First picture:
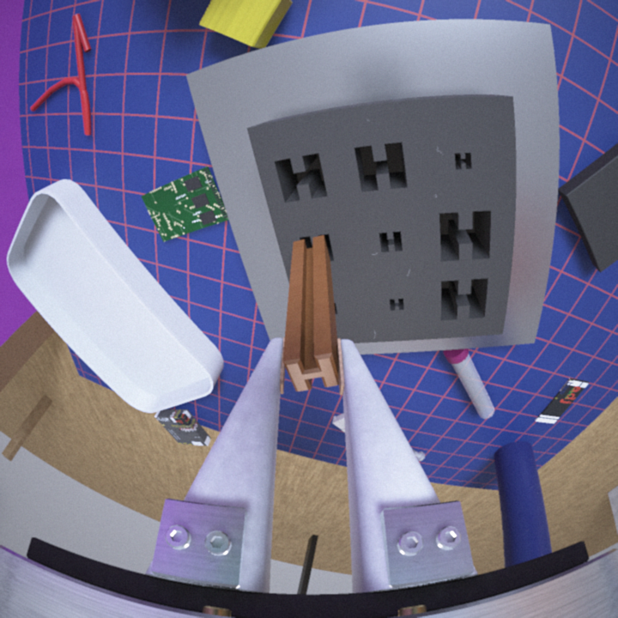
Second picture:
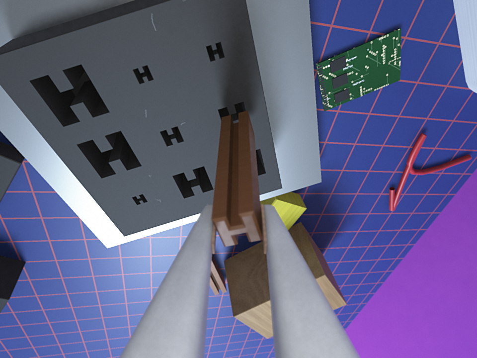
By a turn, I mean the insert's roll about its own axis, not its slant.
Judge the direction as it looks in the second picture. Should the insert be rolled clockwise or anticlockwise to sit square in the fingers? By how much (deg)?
Clockwise, 15.5 degrees
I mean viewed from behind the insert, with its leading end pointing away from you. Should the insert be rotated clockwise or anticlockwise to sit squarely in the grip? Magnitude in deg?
Clockwise, 15.5 degrees
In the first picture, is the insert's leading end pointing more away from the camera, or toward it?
Away
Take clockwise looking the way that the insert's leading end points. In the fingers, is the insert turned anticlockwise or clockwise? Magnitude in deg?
Anticlockwise, 15.5 degrees
